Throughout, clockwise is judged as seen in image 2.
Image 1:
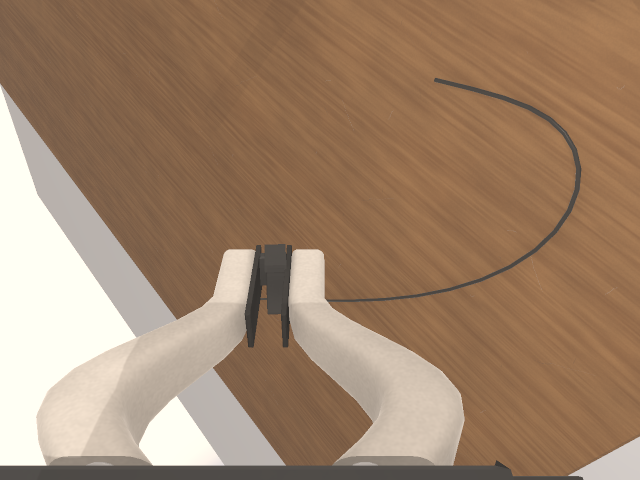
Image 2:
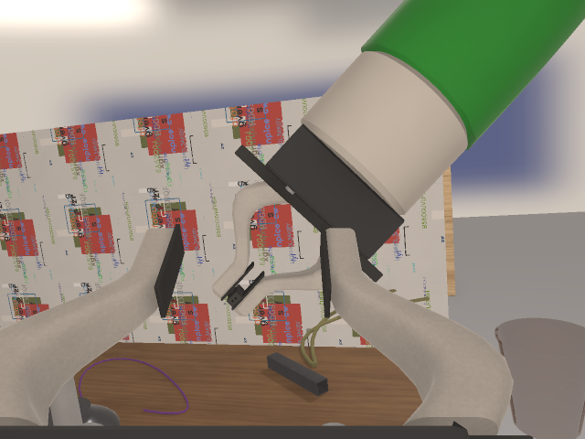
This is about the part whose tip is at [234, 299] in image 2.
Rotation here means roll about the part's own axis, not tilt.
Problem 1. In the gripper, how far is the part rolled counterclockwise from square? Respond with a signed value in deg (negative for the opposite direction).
-5
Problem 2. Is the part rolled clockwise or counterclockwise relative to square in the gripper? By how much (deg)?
Clockwise, 5°
